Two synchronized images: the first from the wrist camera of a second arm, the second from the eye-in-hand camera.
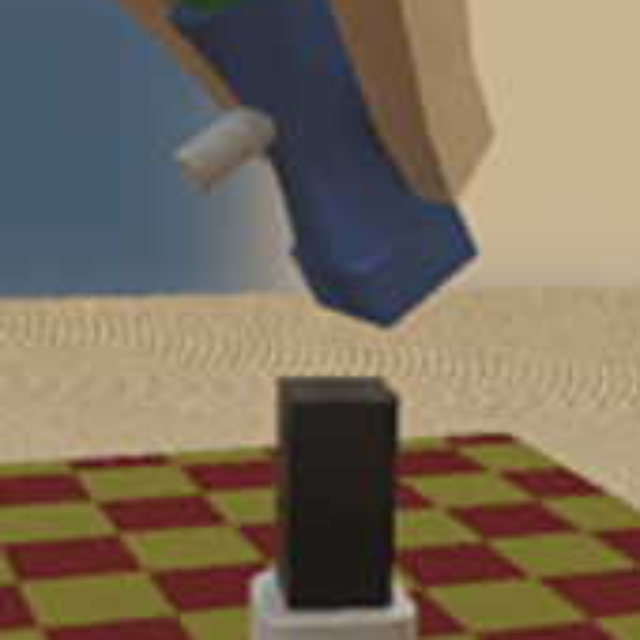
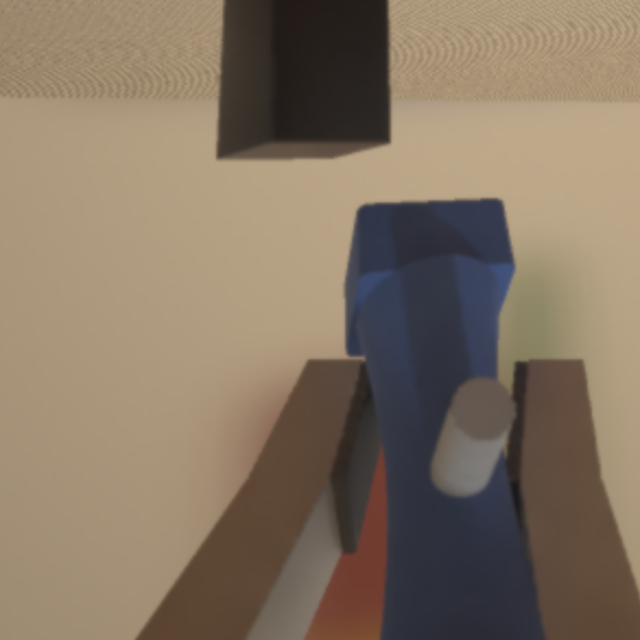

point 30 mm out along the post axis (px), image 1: (343, 154)
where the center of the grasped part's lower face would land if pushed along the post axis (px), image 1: (394, 350)
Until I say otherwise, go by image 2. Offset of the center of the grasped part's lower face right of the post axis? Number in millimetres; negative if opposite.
13.9
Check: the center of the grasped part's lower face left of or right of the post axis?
right
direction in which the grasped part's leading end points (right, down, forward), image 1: [0.37, 0.71, 0.61]
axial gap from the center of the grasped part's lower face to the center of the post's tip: 10.5 mm
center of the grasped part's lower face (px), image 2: (422, 242)
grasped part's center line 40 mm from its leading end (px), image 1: (276, 31)
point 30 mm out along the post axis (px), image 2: (299, 458)
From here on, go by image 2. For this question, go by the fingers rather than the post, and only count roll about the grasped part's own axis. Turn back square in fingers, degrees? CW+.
-15°
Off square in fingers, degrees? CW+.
+15°
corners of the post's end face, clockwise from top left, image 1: (276, 376), (380, 375), (401, 400), (291, 401)
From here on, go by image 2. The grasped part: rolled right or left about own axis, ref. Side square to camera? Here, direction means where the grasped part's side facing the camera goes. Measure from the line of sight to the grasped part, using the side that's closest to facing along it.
right
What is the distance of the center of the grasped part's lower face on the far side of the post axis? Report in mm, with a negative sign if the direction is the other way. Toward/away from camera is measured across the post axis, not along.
22.6
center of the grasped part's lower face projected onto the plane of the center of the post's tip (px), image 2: (420, 162)
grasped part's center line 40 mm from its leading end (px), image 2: (457, 594)
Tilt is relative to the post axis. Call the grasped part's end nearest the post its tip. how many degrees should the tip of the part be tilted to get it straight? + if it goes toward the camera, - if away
+33°
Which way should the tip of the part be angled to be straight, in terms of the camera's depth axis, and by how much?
Toward the camera, 33°
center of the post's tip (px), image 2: (303, 151)
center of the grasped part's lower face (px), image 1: (397, 279)
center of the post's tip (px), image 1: (337, 388)
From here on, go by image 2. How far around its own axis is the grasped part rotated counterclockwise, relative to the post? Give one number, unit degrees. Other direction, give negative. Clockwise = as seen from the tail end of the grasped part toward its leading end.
24
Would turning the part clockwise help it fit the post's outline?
Yes.
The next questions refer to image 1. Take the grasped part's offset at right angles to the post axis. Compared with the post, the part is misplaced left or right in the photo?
Right
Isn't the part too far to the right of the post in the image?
Yes
